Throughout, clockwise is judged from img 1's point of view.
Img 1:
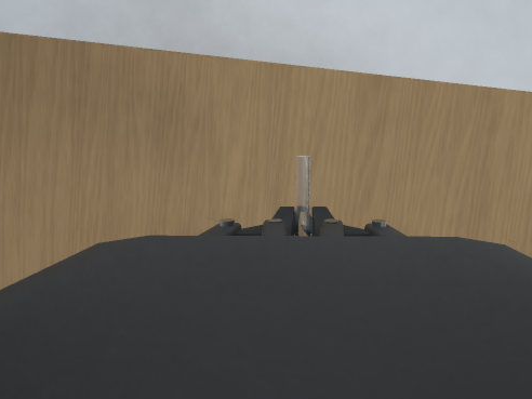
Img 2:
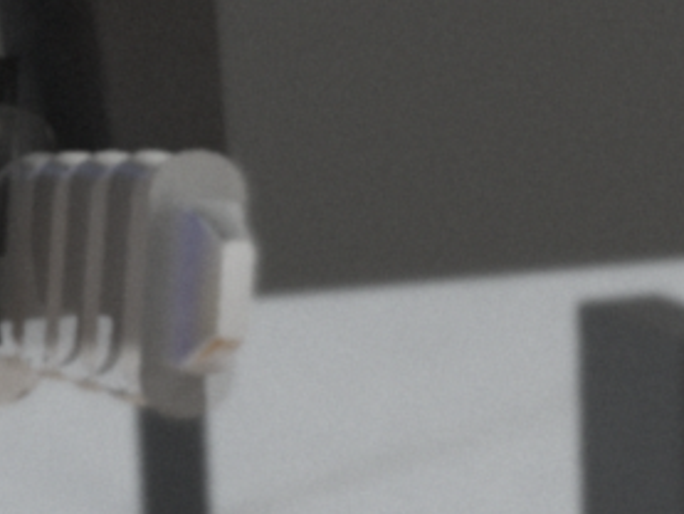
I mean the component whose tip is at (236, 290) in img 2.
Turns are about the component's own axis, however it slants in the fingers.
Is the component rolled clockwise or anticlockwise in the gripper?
anticlockwise

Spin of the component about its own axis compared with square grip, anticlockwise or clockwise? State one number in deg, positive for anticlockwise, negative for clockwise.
11
